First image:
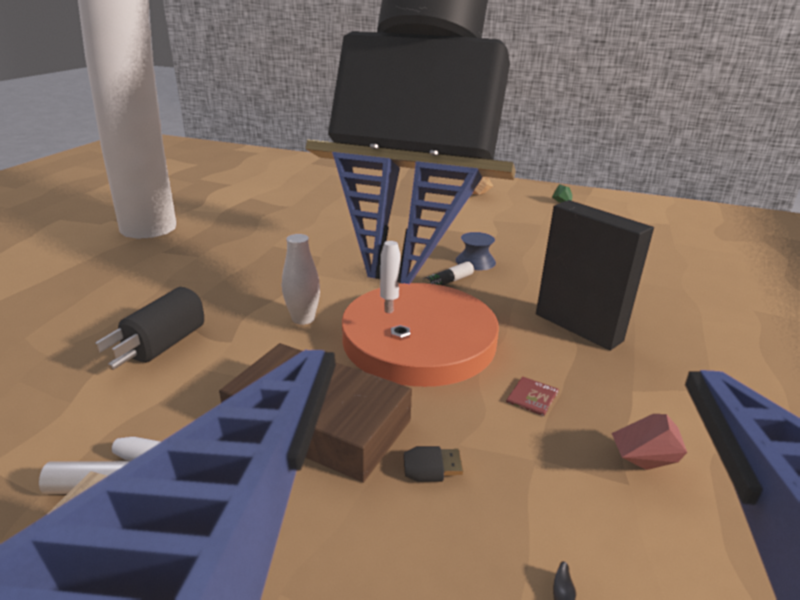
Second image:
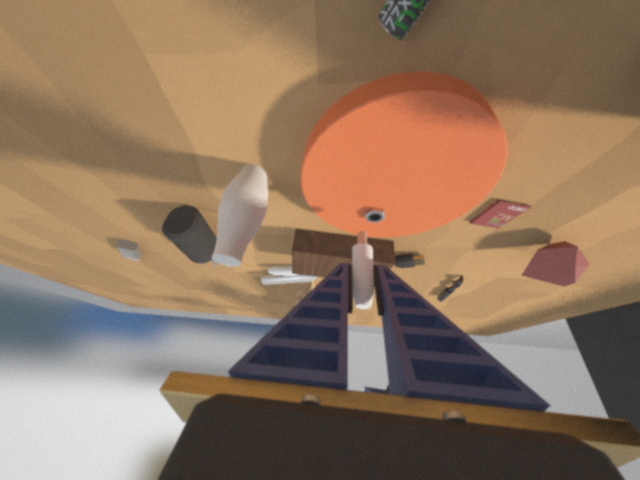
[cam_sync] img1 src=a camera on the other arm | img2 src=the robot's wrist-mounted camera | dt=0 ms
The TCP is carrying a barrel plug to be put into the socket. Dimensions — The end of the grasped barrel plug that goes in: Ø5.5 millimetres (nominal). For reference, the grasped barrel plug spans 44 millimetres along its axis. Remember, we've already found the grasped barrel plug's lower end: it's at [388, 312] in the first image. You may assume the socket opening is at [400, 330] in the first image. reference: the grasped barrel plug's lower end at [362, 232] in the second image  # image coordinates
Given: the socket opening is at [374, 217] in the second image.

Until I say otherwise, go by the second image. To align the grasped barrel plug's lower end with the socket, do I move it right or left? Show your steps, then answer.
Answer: Tip at [362, 232], socket at [374, 217]
Gap along the axis ≈ 11.1 mm
Pushed straight in, it lands at [361, 217]
Its miss has a component of 13.0 px left
Scale that way ≈ 1.69 px/mm
Offset = 13.0 / 1.69 = 7.7 mm
=> right
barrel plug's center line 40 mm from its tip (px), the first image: [390, 249]
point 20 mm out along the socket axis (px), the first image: [401, 301]
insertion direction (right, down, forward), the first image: [-0.02, 0.87, 0.50]
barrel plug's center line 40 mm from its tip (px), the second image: [362, 299]
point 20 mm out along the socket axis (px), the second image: [376, 246]
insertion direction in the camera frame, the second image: [0.09, -0.86, 0.50]
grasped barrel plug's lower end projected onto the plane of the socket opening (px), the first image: [388, 327]
